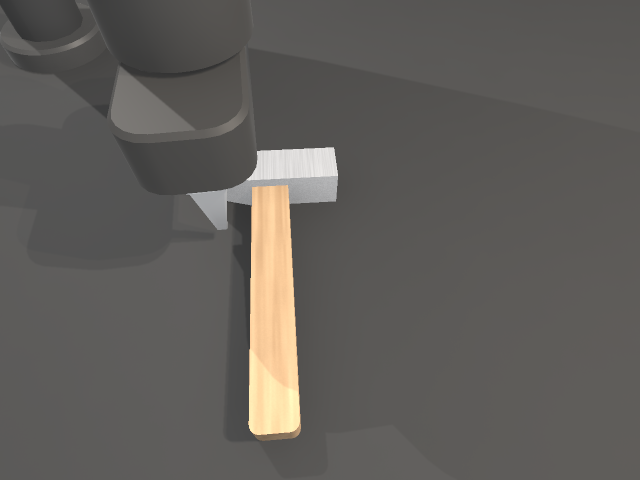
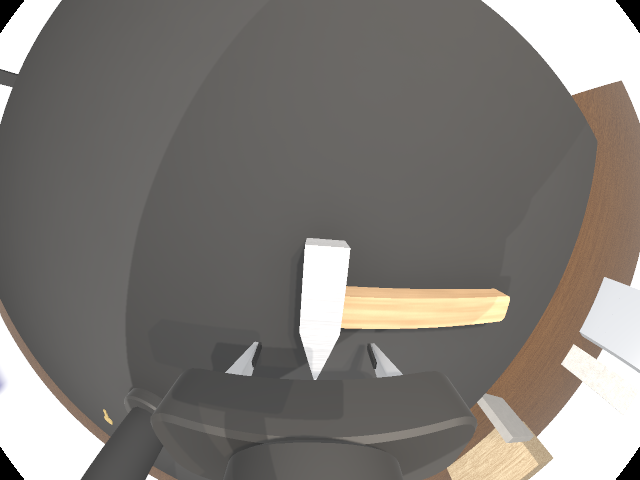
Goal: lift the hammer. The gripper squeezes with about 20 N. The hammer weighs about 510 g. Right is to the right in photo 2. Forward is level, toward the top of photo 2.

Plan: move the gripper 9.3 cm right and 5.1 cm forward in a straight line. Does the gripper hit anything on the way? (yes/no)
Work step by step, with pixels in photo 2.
Path of the gripper's tip: (314, 347) to (440, 279)
Height above the table: 1.4 cm to 1.4 cm
After 2.8 cm, a finger hits the hammer at (410, 328).
Answer: yes
